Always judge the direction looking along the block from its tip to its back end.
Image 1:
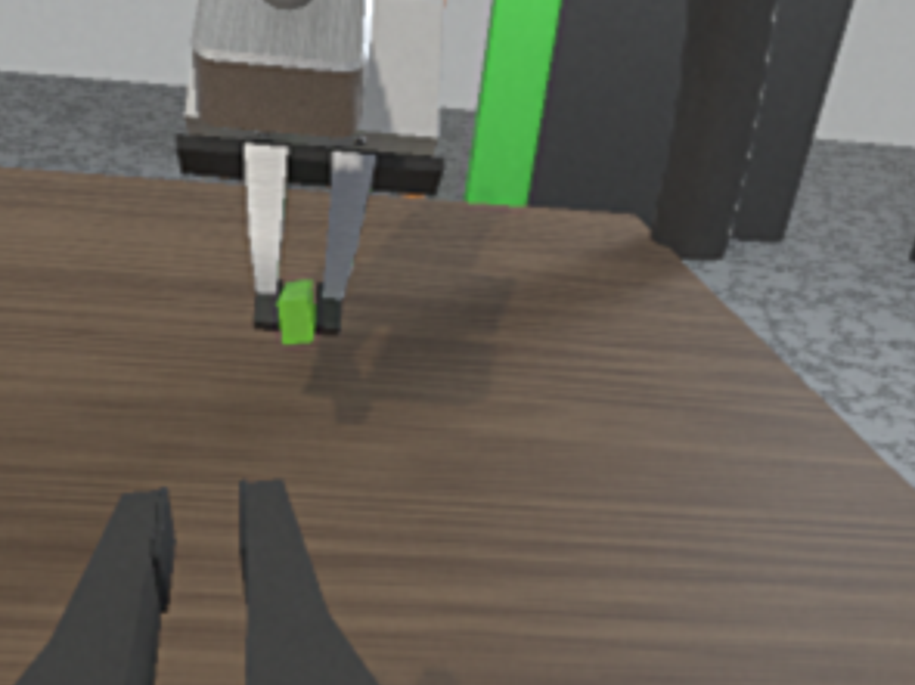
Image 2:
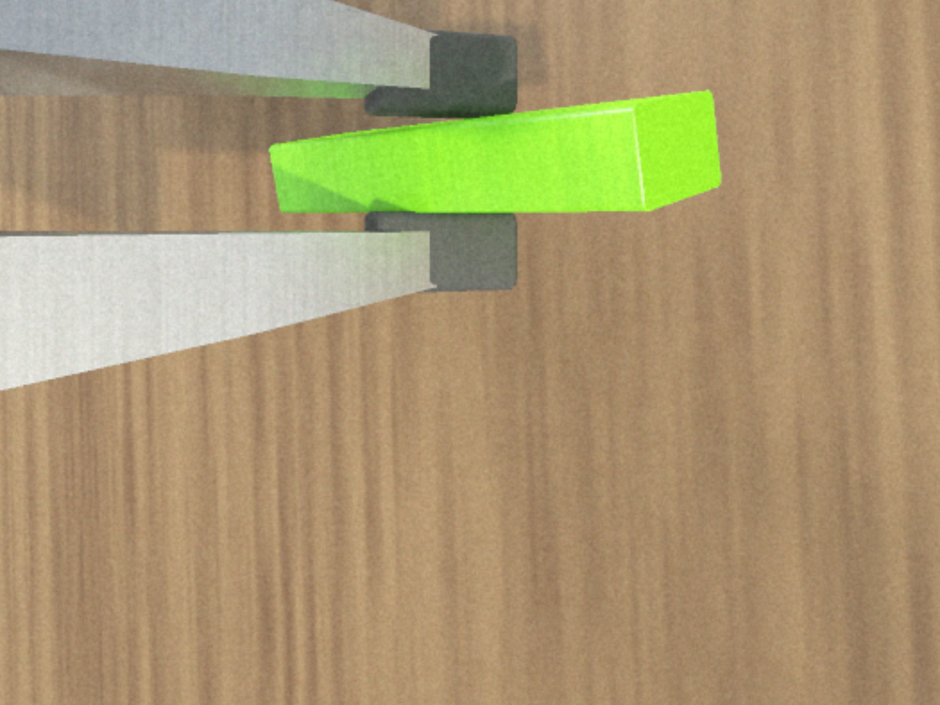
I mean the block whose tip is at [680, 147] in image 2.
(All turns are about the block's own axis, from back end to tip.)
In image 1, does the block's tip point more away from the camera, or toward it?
toward
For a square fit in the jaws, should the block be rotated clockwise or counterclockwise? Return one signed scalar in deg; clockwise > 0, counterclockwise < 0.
11
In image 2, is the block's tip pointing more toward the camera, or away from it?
toward
